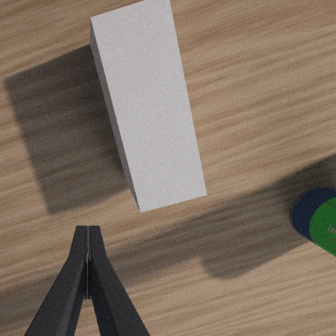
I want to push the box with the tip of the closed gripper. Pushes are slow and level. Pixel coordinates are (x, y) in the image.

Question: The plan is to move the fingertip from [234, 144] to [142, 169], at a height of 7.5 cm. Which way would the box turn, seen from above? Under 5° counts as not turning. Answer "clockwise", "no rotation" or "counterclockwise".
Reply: clockwise
